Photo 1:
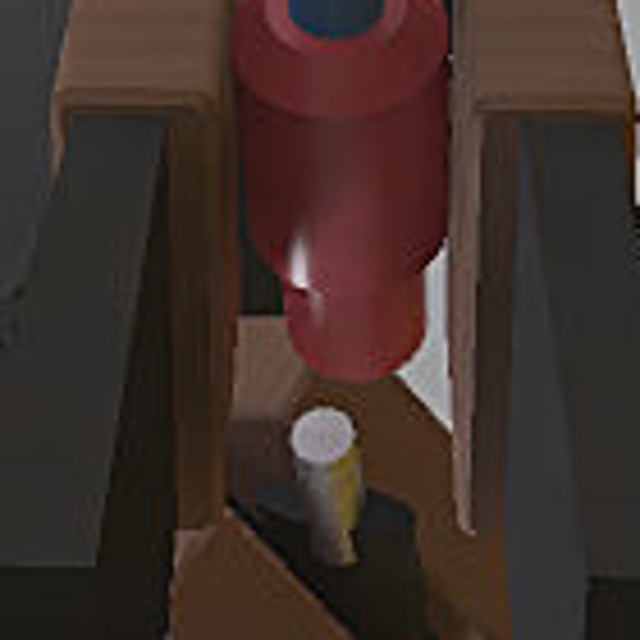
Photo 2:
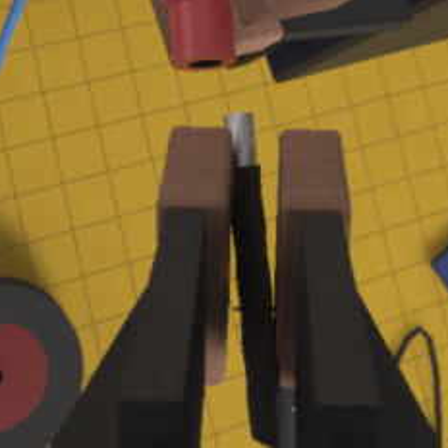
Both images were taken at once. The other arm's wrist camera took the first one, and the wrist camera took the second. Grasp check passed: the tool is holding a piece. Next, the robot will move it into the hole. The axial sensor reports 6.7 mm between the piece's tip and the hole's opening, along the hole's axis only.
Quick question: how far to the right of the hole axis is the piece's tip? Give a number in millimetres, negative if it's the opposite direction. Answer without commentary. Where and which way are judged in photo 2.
3
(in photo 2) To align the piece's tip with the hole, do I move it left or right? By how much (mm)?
Left, 3 mm
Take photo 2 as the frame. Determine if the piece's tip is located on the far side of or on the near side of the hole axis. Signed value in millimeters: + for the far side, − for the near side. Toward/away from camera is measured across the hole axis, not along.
0
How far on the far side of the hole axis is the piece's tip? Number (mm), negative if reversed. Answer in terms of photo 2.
0
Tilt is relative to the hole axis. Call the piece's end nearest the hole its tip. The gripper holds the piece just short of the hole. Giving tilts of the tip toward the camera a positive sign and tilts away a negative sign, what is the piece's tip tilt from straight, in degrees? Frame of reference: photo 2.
+4°
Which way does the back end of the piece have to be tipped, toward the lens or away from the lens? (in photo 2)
Toward the lens
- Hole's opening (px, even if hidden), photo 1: x=357, y=318
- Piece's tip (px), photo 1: x=322, y=435
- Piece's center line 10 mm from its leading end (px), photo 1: x=341, y=542
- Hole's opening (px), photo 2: x=205, y=63
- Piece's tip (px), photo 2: x=237, y=114
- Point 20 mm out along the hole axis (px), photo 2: x=218, y=230
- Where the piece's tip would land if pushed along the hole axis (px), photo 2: x=233, y=60
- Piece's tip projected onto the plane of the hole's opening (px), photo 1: x=316, y=362
